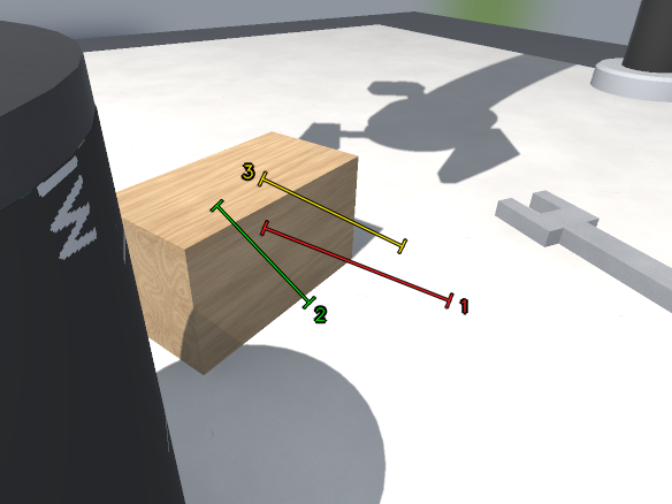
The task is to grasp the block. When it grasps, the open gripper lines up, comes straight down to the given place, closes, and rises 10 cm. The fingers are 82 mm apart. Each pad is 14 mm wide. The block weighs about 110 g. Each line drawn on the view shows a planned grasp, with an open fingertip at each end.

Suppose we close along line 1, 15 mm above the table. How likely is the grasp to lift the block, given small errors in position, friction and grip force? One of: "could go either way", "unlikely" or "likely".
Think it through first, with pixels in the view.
Open fingertips: (264, 228) and (449, 300)
Way in: a finger hits the block at (241, 157).
Answer: unlikely
